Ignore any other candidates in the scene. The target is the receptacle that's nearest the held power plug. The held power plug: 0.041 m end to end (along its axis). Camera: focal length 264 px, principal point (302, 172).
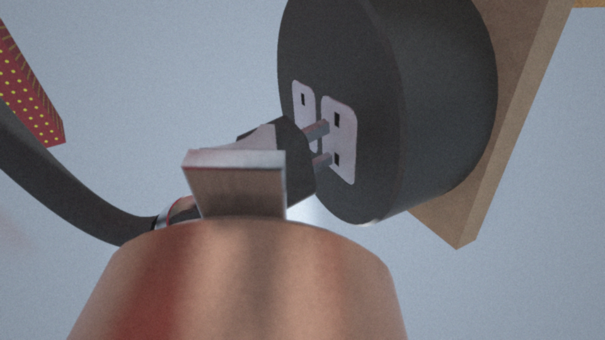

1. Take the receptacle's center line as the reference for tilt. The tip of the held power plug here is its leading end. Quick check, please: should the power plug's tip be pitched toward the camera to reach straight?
No
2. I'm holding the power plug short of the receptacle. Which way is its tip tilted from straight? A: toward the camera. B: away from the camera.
A
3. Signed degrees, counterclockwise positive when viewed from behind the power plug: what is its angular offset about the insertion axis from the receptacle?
-13
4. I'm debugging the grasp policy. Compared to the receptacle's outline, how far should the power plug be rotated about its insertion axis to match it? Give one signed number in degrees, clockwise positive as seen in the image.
-13°
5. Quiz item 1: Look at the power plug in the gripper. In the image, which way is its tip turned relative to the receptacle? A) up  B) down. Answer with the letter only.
A
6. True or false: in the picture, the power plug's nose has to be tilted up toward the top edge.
False
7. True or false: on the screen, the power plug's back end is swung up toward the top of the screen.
False
